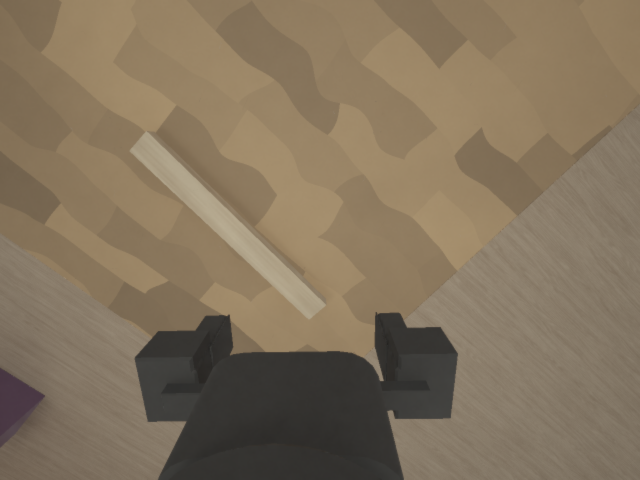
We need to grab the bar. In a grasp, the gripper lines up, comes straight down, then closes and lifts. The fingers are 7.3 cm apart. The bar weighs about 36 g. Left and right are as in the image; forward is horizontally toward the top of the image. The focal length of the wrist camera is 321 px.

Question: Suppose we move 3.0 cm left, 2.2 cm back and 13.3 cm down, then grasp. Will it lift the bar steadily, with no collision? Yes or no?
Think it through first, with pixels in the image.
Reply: Open fingertips: (240, 272) and (318, 271)
Their height above the table: 0.6 cm
Way in: clear.
The fingers overlap it by 0.7 cm from their tips.
Width at the pads: 4.8 cm
Once gripped, the pads press on it head-on.
Weight: about 36 g
Center of mass: (236, 231), 5.4 cm horizontally from the middle of where it's gripped
The pads can hold that.
Answer: Yes
